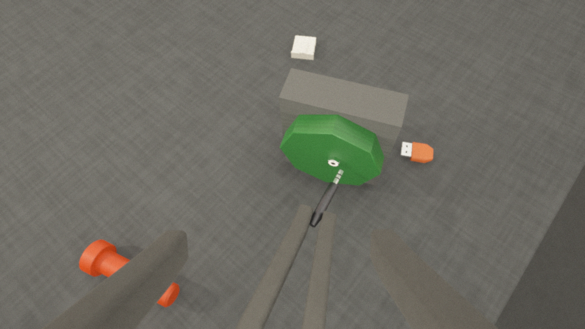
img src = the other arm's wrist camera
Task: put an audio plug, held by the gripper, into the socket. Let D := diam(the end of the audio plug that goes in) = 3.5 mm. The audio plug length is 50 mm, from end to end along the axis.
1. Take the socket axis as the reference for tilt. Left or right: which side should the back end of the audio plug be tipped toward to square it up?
Right

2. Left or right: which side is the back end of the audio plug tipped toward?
Left

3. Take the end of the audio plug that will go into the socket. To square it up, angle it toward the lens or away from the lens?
Toward the lens

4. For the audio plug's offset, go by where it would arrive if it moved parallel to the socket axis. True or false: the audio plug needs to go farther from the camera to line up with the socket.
False

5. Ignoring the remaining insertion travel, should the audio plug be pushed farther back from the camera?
No.

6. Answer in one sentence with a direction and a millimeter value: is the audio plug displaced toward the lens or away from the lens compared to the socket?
It is displaced 6.5 mm away from the lens.

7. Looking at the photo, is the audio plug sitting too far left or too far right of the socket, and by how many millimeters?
Too far right, 7.6 mm

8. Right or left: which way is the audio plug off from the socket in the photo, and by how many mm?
Right, 7.6 mm

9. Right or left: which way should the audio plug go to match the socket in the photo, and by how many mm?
Left, 7.6 mm
